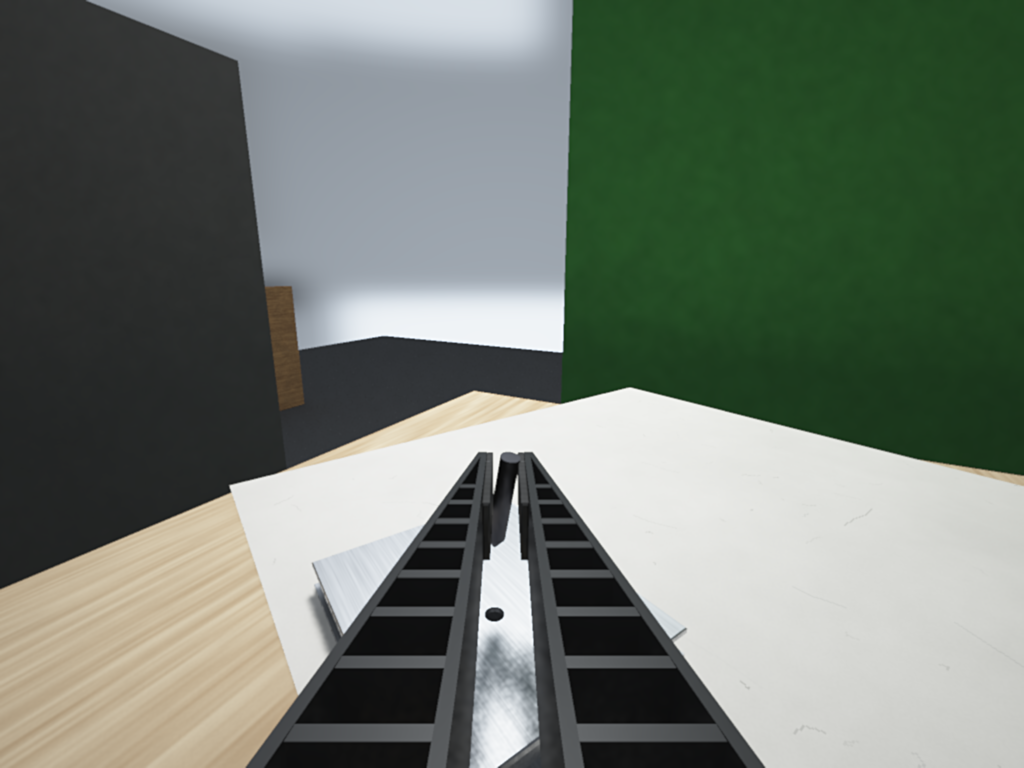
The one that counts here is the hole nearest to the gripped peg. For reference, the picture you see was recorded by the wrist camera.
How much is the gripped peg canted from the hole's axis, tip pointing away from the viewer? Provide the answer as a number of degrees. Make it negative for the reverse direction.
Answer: 8
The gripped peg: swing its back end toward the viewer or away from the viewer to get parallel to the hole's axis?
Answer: Away
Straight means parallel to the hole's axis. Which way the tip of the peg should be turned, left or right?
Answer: It should be turned to the right.
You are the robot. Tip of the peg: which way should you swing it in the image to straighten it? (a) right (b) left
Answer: a
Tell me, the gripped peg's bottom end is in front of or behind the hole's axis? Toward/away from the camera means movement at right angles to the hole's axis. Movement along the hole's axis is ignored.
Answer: Behind
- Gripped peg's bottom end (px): [494, 545]
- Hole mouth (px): [494, 614]
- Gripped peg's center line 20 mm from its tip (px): [504, 491]
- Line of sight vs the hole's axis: 49°
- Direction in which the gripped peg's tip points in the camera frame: [-0.15, 0.92, 0.35]
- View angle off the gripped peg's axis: 48°
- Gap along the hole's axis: 22 mm
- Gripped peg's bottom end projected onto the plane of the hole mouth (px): [494, 605]
